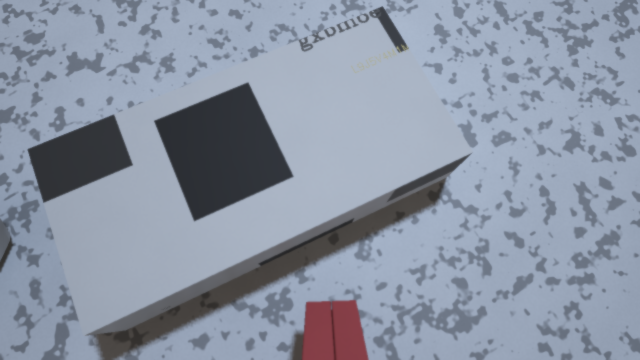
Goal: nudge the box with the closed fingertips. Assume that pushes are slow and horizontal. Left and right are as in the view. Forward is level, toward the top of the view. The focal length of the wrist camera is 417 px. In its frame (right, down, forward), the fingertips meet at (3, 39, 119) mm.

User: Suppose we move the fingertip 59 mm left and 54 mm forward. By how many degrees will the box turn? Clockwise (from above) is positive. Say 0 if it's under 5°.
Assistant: 43
